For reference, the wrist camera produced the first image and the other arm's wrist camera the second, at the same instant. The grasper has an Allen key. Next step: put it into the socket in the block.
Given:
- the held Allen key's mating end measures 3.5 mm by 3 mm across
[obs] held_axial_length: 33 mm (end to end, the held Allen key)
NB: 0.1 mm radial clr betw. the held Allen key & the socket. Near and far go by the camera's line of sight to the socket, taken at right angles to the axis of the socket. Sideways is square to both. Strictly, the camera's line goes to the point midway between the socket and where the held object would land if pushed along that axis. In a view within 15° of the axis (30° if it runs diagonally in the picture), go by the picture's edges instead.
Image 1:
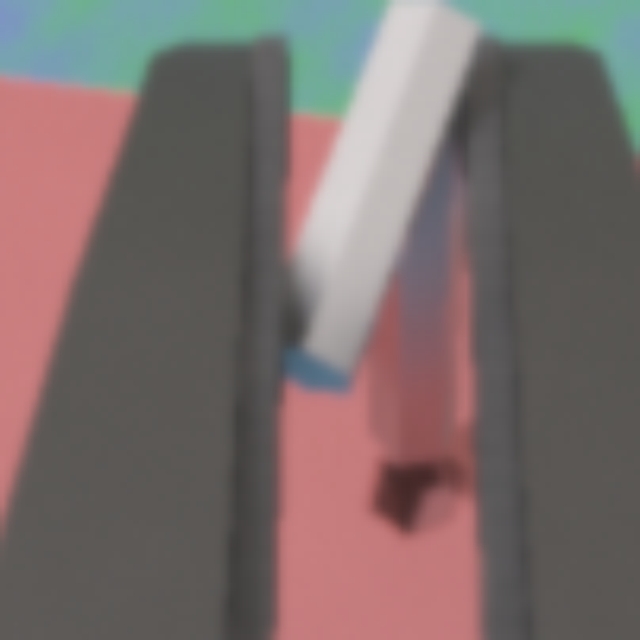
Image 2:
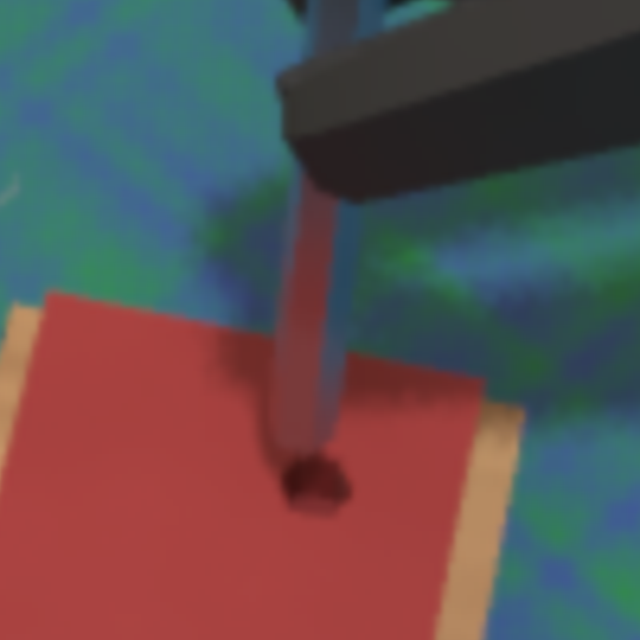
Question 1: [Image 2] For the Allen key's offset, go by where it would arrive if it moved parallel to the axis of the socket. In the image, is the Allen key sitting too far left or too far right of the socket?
Left
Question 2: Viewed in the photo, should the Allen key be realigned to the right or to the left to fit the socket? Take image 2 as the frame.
Right
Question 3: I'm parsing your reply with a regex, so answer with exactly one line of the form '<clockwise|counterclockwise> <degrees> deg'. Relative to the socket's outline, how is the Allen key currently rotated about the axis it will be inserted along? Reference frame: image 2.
clockwise 7 deg
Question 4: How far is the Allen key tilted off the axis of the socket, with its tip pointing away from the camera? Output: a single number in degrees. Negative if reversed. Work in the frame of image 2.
-11
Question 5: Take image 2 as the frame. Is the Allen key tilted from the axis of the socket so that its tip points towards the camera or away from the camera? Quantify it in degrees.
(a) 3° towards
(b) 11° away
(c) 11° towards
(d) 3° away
c
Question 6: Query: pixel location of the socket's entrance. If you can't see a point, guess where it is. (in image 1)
[415, 489]
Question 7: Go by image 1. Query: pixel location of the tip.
[413, 427]
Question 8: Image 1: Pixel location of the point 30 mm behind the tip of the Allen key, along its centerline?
[418, 90]
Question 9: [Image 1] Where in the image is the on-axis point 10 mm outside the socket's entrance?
[368, 390]
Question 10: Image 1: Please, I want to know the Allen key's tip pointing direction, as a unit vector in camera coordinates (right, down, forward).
[0.00, 0.53, 0.85]
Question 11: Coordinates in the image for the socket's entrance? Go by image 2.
[315, 483]
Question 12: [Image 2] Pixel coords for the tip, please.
[301, 431]
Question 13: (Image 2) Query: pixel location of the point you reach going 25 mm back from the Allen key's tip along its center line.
[341, 50]
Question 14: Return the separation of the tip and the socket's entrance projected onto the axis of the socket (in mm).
4.0 mm
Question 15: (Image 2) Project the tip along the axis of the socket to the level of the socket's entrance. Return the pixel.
[297, 472]
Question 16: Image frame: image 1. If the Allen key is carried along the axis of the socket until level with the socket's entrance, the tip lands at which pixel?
[431, 466]
